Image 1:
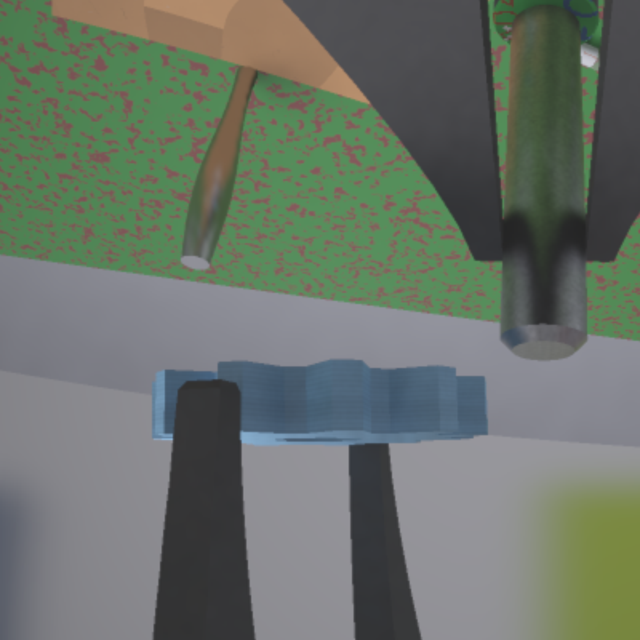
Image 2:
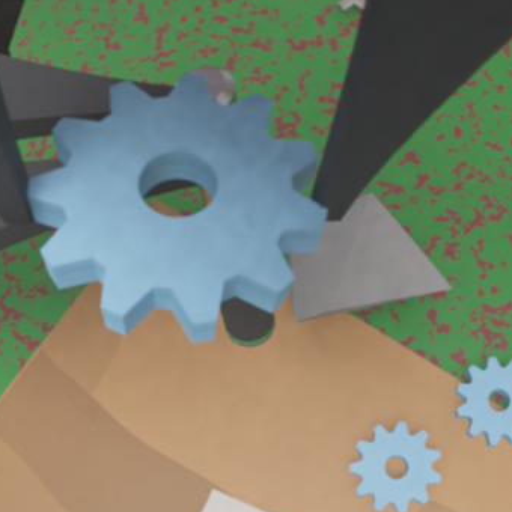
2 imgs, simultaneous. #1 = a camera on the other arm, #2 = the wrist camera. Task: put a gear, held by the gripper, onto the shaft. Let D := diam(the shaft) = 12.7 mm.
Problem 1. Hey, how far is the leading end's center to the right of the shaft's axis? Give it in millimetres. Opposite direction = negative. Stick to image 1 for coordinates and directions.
-32.4

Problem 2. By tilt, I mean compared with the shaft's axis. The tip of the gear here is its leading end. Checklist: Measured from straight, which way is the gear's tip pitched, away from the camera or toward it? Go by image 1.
The tip is pitched 8° toward the camera.

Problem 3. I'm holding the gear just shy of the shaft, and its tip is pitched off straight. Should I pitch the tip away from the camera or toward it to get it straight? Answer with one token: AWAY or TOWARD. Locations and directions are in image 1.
AWAY

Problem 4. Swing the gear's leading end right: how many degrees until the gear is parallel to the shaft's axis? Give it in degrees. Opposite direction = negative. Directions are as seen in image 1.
5
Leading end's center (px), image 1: x=318, y=384
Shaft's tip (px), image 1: x=543, y=351
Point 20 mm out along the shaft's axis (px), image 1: x=542, y=490
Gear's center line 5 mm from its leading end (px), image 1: x=318, y=418
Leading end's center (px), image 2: x=177, y=209
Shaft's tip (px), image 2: x=203, y=83
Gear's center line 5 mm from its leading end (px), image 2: x=177, y=193
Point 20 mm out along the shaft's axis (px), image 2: x=188, y=14
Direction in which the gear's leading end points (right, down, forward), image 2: [0.01, 0.43, 0.90]
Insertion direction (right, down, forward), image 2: [0.17, 0.38, 0.91]
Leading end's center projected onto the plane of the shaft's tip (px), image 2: x=182, y=225
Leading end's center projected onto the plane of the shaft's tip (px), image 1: x=321, y=346

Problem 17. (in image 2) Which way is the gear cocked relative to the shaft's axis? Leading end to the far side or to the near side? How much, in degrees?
1° to the near side
